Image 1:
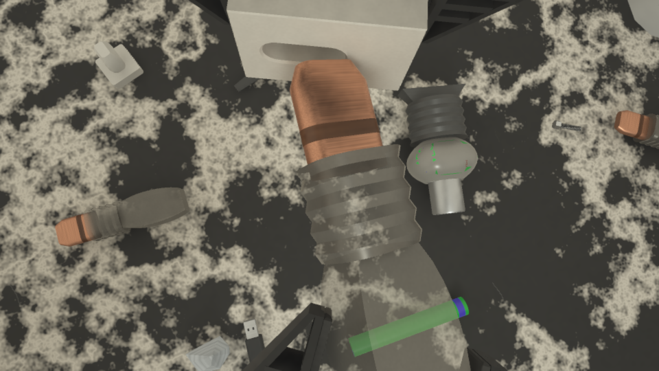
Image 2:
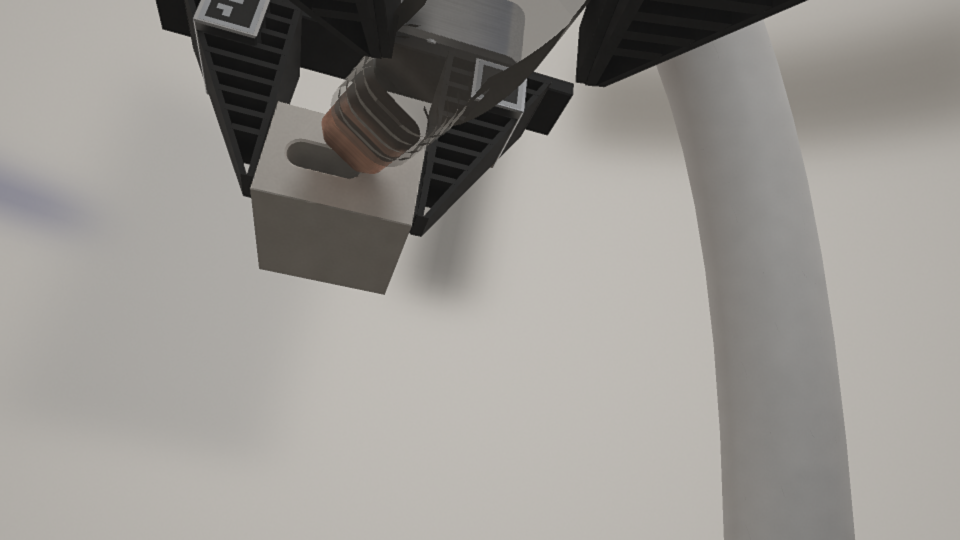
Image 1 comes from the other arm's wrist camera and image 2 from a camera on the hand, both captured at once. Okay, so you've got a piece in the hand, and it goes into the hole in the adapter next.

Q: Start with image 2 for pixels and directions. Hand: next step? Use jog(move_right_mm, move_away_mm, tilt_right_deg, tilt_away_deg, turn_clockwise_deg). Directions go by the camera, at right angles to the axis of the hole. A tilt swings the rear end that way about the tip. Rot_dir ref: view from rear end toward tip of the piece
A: jog(-5.2, -1.7, -17, 10, -25)
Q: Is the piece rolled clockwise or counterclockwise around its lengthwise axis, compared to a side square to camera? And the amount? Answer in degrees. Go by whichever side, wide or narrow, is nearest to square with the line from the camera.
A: Counterclockwise, 3°
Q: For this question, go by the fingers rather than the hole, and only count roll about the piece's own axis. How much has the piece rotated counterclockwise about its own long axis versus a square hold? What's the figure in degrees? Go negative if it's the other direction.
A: -29
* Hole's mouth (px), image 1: (303, 55)
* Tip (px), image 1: (323, 64)
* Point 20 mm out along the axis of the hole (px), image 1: (296, 134)
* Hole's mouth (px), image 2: (325, 158)
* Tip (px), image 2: (346, 149)
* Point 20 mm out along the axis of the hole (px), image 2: (329, 112)
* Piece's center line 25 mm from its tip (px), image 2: (385, 112)
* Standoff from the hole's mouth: 3.2 mm
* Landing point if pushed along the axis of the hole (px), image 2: (345, 156)
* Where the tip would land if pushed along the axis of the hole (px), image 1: (324, 52)
